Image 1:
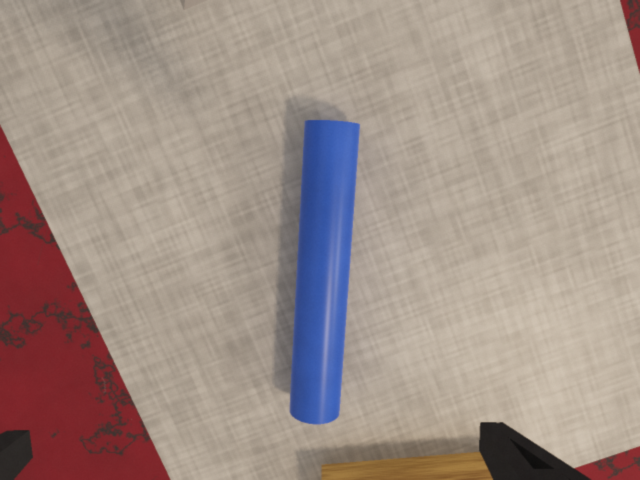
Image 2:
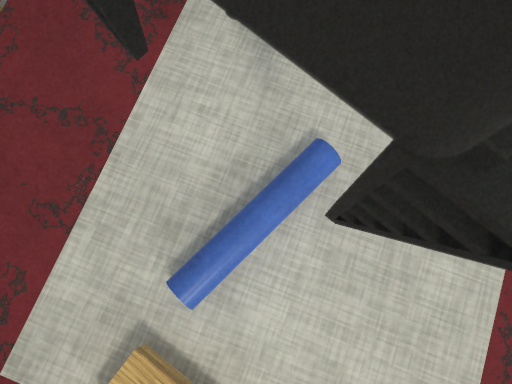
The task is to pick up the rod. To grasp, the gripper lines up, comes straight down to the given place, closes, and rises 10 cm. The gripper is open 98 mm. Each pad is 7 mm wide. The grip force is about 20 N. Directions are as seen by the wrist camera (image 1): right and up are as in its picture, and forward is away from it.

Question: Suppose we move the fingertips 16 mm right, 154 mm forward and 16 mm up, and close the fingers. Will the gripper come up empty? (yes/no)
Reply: no

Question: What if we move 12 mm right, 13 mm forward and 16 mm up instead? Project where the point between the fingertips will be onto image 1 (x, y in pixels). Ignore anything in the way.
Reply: (310, 350)

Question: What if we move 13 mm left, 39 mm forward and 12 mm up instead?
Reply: (229, 344)
